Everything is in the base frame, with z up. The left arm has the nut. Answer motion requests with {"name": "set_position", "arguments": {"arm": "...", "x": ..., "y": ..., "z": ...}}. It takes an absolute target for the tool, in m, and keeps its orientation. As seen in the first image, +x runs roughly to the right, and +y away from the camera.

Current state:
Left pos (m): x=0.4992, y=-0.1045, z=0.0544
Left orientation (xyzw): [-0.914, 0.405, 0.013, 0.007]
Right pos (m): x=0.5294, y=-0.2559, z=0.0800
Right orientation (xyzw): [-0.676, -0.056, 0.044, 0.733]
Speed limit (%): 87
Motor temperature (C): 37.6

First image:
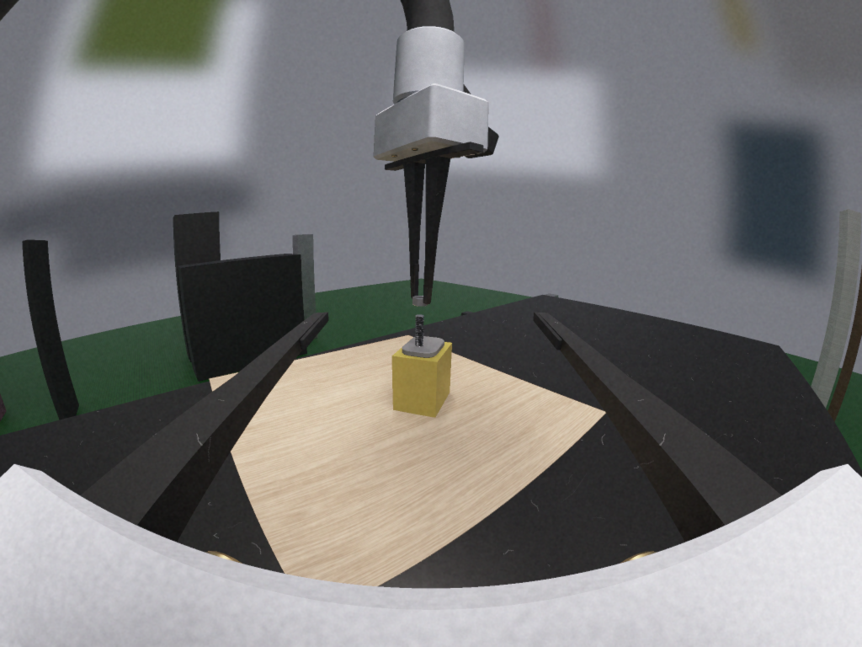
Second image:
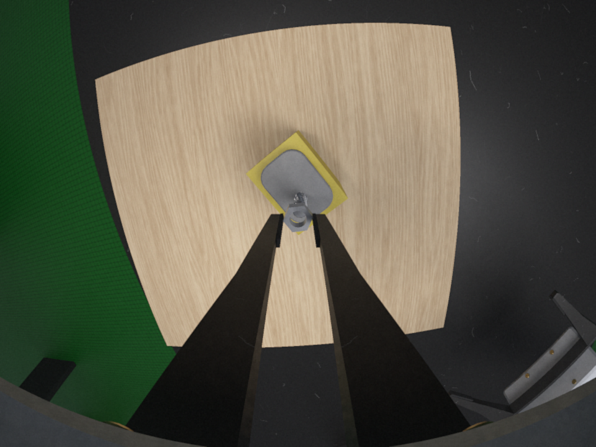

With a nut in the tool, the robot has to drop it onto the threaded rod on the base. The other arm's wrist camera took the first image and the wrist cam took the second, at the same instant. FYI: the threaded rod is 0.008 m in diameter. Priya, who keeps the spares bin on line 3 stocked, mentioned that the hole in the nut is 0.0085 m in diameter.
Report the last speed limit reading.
87%
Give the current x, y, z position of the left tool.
x=0.4992, y=-0.1045, z=0.0544
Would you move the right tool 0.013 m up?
{"name": "set_position", "arguments": {"arm": "right", "x": 0.5294, "y": -0.2559, "z": 0.0930}}
